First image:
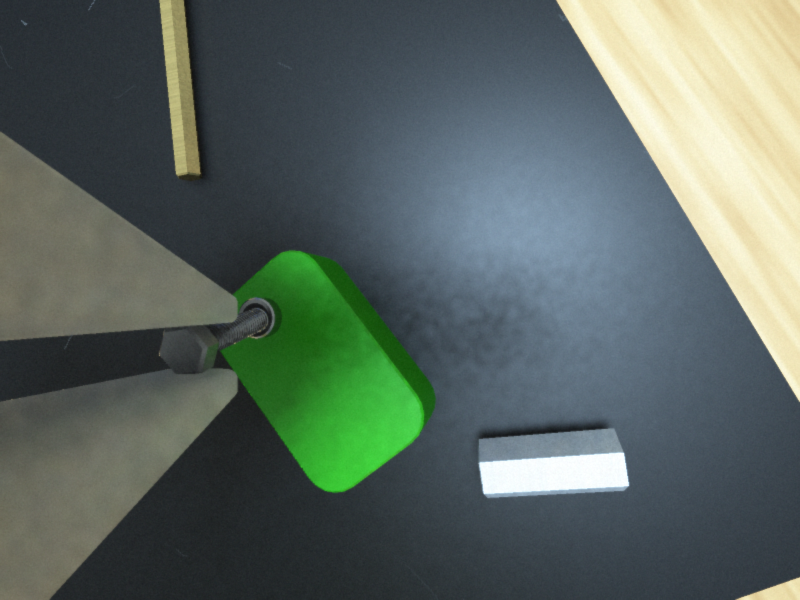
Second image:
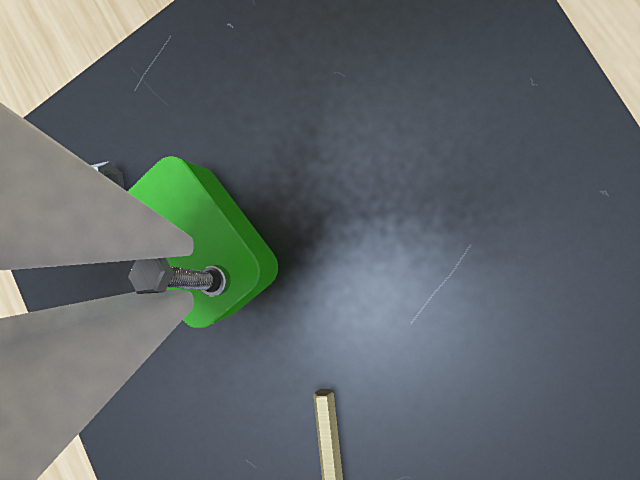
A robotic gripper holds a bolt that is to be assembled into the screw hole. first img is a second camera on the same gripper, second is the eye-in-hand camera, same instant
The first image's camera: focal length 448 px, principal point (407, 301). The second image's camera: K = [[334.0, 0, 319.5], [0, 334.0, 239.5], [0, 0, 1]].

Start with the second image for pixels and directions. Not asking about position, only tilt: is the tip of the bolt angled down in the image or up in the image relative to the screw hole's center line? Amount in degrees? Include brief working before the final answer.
Tip at (205, 280)
20 mm back along its center line: (165, 276)
If it were straight, that would be at (165, 289)
The difference has a component of 13.1 px up in the image
At about 3.67 px/mm, that's 13.1 / 3.67 = 3.6 mm
Its tail end leans asin(3.6 / 20) = 10° that way, so its tip points down in the image
So: Down, 10°
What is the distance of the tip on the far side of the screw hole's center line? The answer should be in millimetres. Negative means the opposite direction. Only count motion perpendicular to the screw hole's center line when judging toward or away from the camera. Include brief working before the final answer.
The second image: tip at (205, 280), screw hole at (210, 281)
The first image: tip at (257, 319), screw hole at (255, 318)
Let g be the gap along the axis, d the offset away from the second image's camera, and s the offset downward in the second image
s ≈ -0.6 mm
In the second image it looks 1.6 mm out along the axis: 0.52 g + 0.86 d = 1.6
In the first image it looks -0.6 mm out along the axis: 0.52 g - 0.85 d + 0.13 s = -0.6
Solving: g = 1.0 mm, d = 1.2 mm
So: 1.2
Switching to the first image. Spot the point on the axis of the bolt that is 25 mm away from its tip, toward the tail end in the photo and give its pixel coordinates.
(190, 347)
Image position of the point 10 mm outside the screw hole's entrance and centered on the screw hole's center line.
(231, 319)
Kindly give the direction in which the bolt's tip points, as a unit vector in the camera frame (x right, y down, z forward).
[0.20, -0.18, 0.96]
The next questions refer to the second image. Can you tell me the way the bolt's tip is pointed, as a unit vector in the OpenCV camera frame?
[0.22, 0.18, 0.96]
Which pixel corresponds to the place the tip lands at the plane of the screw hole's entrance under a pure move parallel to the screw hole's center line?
(207, 280)
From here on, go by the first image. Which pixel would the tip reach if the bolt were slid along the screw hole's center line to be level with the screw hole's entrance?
(260, 319)
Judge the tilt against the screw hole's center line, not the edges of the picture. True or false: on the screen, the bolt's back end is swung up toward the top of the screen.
False
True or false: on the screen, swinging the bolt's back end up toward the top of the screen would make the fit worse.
False
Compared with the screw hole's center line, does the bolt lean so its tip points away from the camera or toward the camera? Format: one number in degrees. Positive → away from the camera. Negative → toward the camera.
0
